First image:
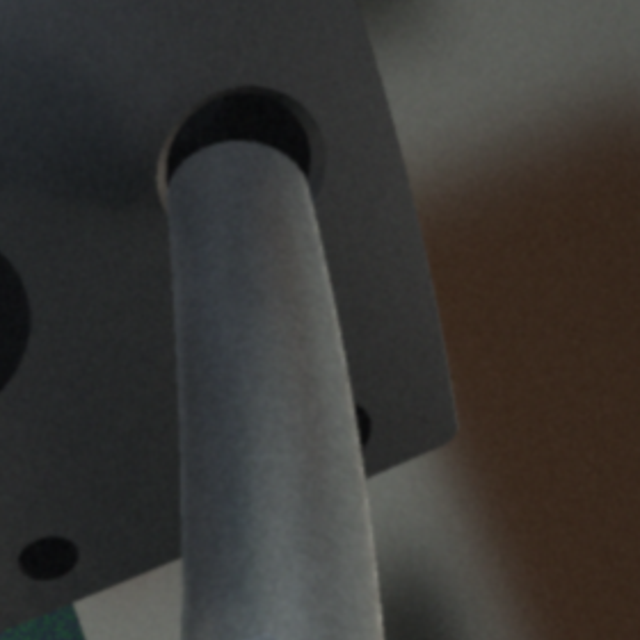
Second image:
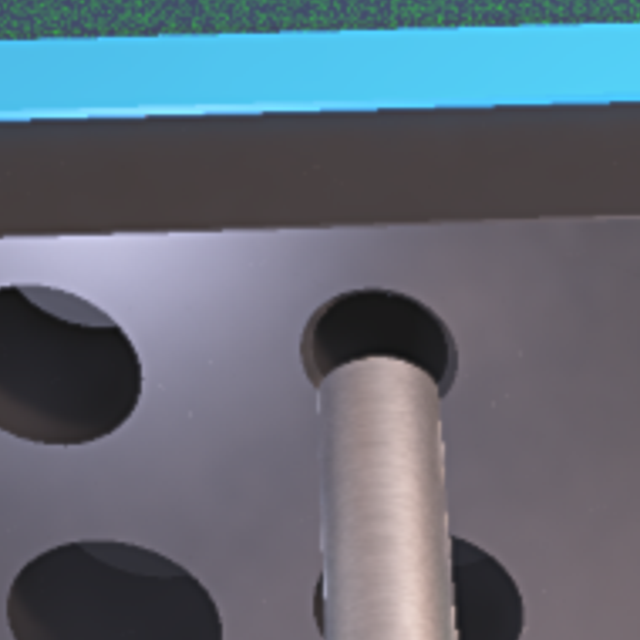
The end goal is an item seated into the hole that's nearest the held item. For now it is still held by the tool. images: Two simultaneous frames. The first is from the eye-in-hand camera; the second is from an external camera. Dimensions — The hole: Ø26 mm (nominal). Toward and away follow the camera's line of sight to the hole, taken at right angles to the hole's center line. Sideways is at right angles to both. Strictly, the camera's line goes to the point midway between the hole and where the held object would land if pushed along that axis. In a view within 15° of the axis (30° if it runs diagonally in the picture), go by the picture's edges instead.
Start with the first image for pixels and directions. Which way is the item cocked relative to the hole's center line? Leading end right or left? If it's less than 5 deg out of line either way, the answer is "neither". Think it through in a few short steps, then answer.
Leading end at (237, 193)
50 mm back along its center line: (267, 431)
If it were straight, that would be at (372, 371)
The difference has a component of 120.4 px left
At about 7.8 px/mm, that's 120.4 / 7.8 = 15.4 mm
Its back end leans asin(15.4 / 50) = 18° that way, so its leading end points right
=> right
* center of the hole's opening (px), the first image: (243, 170)
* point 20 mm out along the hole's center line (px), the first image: (290, 225)
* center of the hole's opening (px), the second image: (379, 356)
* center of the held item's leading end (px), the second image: (377, 389)
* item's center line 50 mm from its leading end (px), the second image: (389, 606)
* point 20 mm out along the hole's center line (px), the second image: (369, 415)
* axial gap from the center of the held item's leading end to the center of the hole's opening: 6.1 mm
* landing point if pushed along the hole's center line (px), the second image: (380, 372)
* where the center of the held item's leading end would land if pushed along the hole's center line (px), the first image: (224, 178)
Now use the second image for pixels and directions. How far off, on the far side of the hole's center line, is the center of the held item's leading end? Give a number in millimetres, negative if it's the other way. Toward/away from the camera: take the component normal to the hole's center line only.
+3.5
